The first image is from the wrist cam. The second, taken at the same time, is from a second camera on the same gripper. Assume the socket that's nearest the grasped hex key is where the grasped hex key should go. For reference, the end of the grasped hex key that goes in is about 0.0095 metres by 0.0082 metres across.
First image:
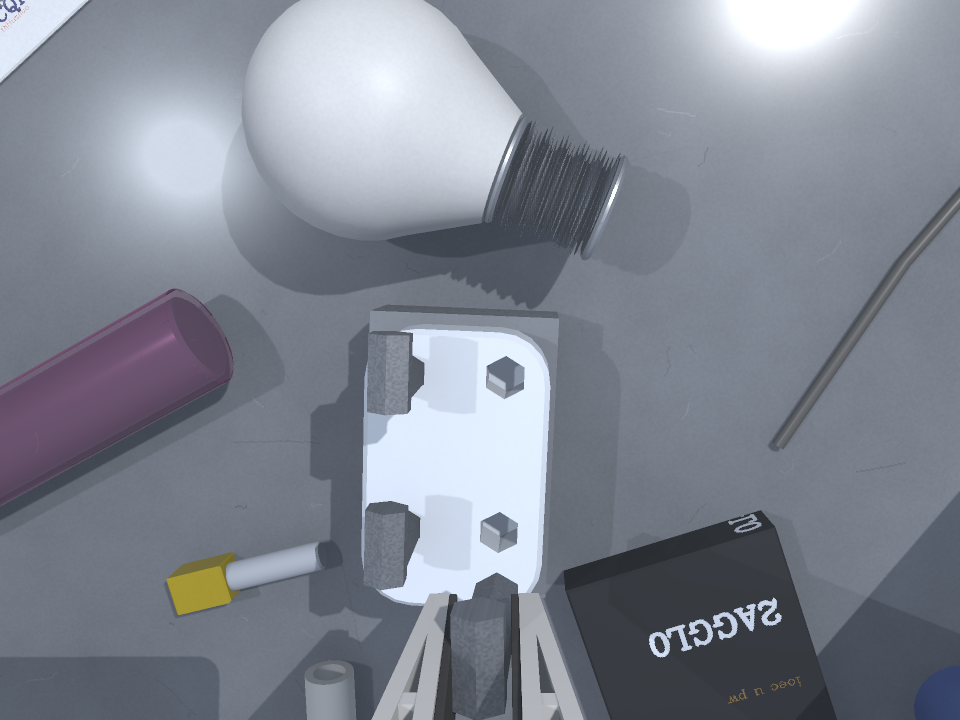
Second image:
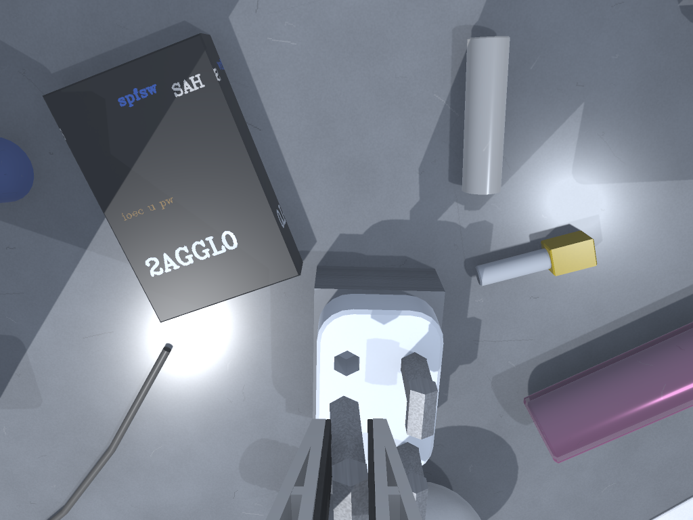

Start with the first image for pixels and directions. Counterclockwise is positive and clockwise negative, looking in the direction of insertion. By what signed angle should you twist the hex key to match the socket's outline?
-3°

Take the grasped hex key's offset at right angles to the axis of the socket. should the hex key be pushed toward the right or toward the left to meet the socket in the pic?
toward the left

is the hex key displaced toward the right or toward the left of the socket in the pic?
toward the right

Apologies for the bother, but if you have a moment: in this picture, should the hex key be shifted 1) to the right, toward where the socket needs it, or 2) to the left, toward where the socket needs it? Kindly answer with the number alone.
2

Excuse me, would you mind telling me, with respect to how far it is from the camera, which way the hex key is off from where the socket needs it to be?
Too far from the camera

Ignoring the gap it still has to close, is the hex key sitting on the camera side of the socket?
No

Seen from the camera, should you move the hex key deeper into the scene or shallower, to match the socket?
Shallower

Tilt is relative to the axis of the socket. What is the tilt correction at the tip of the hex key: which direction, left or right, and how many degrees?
Left, 2°

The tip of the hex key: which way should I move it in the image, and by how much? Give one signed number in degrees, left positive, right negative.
2°

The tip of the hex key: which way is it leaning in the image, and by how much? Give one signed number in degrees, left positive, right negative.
-2°
